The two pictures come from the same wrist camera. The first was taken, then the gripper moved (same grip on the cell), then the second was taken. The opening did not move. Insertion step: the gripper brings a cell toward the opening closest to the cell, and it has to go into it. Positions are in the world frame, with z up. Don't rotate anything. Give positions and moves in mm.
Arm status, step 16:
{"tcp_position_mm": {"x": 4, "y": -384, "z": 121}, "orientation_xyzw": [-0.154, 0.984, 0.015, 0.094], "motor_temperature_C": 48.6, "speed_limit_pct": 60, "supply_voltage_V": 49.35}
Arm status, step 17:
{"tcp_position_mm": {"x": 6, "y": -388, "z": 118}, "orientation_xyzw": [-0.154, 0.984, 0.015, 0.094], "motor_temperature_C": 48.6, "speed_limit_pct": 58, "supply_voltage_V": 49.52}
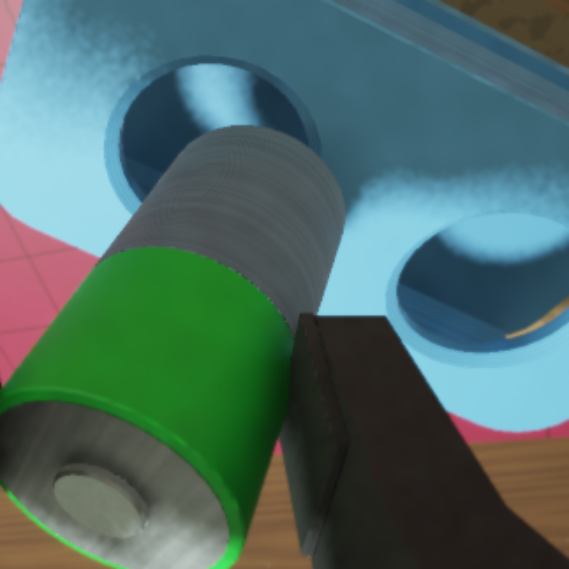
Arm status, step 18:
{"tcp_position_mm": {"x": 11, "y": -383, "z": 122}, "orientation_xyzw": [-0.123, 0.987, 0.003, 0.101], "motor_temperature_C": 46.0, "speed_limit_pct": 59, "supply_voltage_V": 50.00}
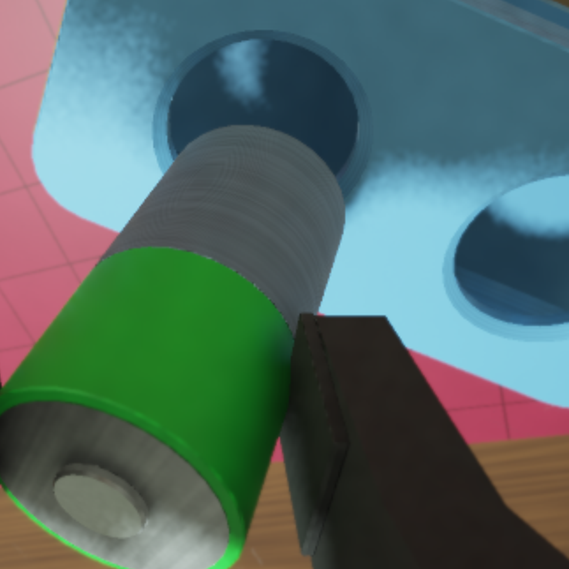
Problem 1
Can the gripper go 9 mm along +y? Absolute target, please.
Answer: {"x": 11, "y": -374, "z": 122}
